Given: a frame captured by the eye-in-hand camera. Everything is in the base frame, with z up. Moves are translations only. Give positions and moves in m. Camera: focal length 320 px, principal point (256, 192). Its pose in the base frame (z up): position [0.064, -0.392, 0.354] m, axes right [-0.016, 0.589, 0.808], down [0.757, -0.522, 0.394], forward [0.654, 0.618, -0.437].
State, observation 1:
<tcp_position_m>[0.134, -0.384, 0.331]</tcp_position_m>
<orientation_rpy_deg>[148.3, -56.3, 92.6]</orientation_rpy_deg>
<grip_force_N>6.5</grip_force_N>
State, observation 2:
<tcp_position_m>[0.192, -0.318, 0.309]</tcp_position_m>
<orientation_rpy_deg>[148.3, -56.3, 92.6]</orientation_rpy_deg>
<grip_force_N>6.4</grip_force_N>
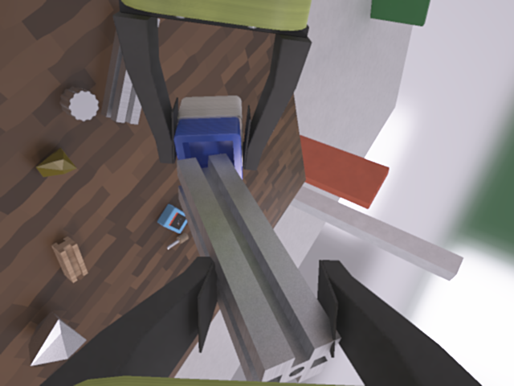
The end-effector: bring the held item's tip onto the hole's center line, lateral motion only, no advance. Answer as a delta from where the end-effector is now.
[-0.005, 0.003, 0.004]

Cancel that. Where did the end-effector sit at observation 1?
[0.134, -0.384, 0.331]

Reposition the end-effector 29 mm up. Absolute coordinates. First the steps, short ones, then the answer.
Now at [0.192, -0.318, 0.309]
Move by [0.000, 0.000, 0.029]
x: 0.192 + 0.000 = 0.192
y: -0.318 + 0.000 = -0.318
z: 0.309 + 0.029 = 0.338
So: [0.192, -0.318, 0.338]
